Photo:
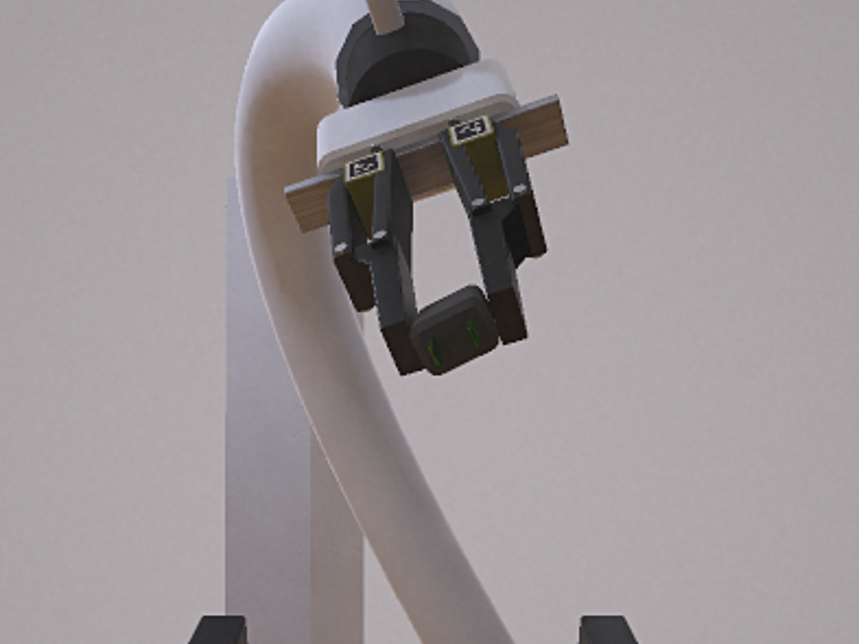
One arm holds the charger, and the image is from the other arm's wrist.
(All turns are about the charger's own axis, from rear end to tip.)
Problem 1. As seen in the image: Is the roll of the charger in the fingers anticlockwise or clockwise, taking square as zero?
anticlockwise

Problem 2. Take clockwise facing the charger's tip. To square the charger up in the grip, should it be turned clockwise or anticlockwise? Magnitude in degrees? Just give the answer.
9 degrees clockwise

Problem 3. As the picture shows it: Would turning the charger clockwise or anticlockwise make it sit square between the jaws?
clockwise
